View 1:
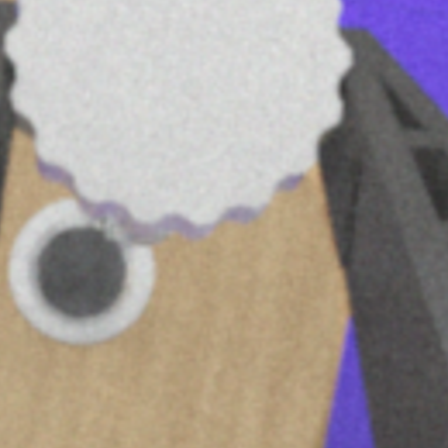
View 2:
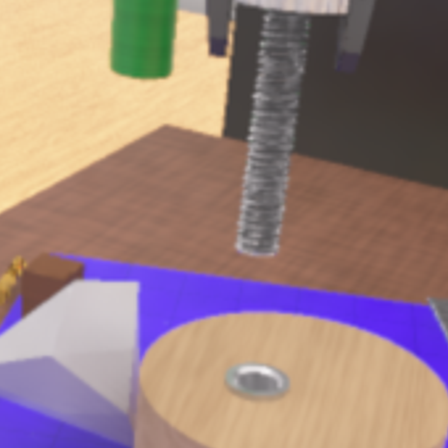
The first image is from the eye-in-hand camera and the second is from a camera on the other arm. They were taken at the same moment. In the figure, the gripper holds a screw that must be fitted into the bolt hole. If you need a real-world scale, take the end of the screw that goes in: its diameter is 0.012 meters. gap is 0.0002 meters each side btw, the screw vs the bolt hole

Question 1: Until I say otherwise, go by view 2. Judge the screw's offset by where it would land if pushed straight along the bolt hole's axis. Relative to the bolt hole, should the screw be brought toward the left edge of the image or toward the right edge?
It should be brought toward the right edge.
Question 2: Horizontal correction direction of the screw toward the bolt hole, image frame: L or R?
R
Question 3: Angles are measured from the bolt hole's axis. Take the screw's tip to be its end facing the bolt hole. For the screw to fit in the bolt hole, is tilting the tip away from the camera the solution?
Yes
